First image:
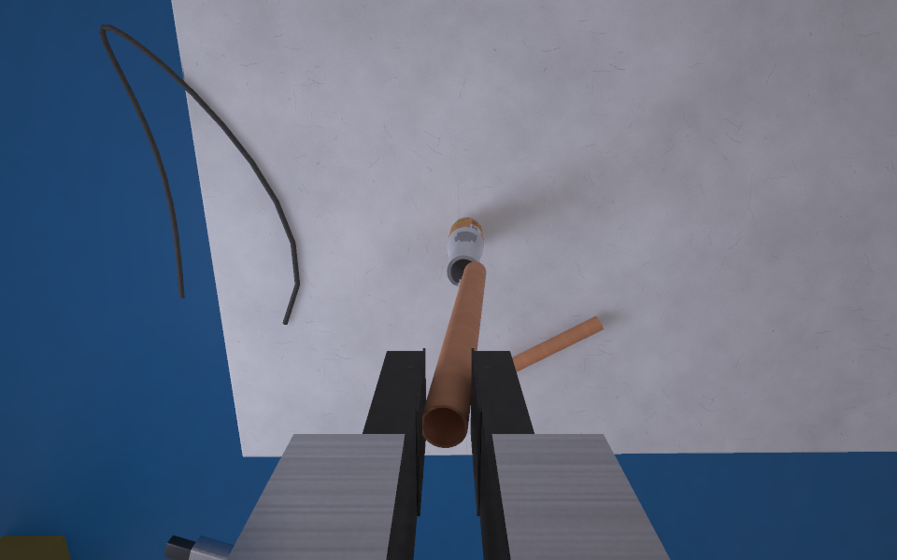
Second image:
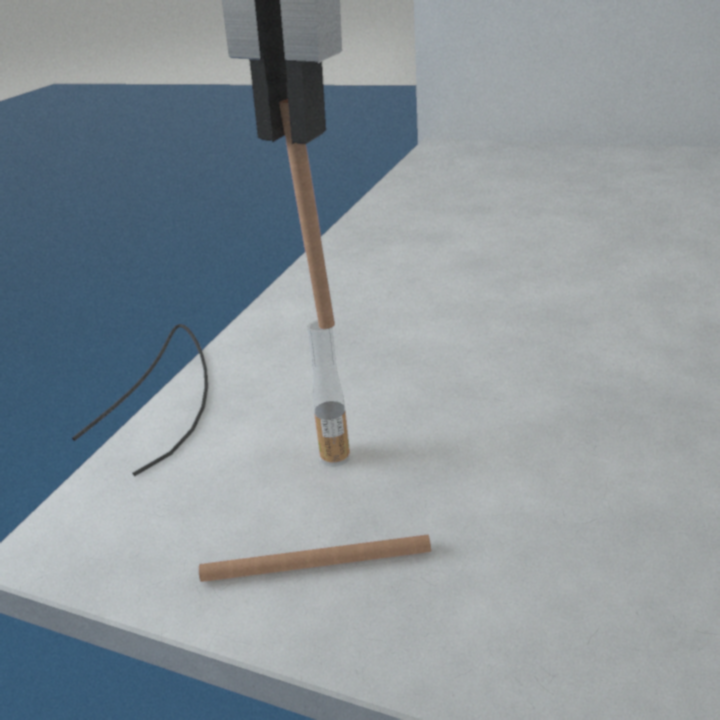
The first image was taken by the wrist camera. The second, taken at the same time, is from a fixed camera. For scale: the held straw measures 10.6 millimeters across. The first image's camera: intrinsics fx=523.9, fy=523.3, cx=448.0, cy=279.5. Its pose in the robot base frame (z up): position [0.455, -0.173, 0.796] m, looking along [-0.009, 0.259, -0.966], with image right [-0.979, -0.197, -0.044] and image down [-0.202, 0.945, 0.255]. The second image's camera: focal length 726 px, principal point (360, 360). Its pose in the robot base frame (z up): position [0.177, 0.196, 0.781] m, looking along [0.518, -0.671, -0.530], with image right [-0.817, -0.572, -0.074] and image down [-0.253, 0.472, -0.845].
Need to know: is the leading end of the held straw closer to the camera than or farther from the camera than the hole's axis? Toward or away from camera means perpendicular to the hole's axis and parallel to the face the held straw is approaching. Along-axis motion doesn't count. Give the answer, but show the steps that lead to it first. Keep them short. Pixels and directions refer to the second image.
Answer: The second image: tip at (327, 325), hole at (319, 325)
The first image: tip at (475, 272), hole at (463, 271)
Let g be the gap along the axis, d the offset away from the second image's camera, and s the offset to the right in the second image
s ≈ 4.7 mm
In the second image it looks -0.2 mm out along the axis: 0.87 g + 0.49 d = -0.2
In the first image it looks 0.0 mm out along the axis: 0.24 g - 0.82 d - 0.52 s = 0.0
Solving: g = 1.2 mm, d = -2.6 mm
So: Closer

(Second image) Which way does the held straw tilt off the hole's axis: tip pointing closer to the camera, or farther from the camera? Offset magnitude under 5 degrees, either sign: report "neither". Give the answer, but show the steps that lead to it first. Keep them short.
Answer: If it were straight, the held straw would be seen about 61° from end-on
It's seen about 62° from end-on
Its tail end leans 62 - 61 = 1° farther from the camera, so its tip points closer to the camera
So: neither

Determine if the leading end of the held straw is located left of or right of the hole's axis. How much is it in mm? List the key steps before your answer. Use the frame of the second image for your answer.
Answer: Tip at (327, 325), hole at (319, 325)
Gap along the axis ≈ 1.2 mm
Pushed straight in, it lands at (327, 326)
Its miss has a component of 7.4 px right
Scale that way ≈ 1.56 px/mm
Offset = 7.4 / 1.56 = 4.7 mm
So: Right, 4.7 mm
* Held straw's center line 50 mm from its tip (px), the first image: (468, 304)
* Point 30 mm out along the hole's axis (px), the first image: (462, 288)
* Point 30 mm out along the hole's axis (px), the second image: (314, 283)
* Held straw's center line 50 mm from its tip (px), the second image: (314, 252)
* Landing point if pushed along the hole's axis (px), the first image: (475, 271)
